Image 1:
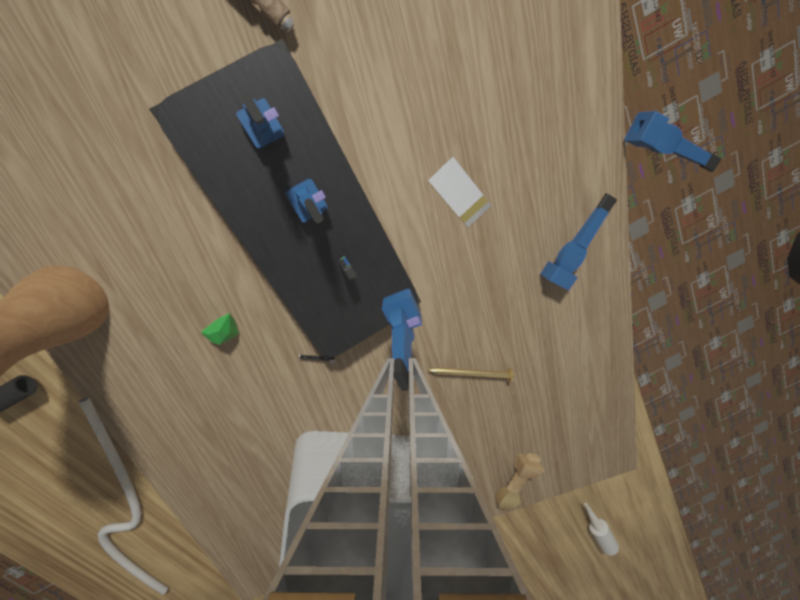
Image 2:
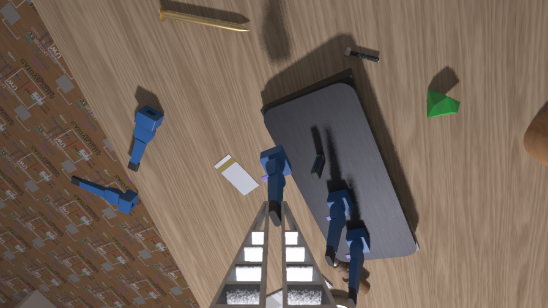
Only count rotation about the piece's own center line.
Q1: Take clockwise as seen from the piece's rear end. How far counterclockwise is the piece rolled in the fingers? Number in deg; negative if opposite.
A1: 23.0
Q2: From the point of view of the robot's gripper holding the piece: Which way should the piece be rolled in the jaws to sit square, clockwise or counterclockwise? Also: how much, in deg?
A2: clockwise, 23.0 deg
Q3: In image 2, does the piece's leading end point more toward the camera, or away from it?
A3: away
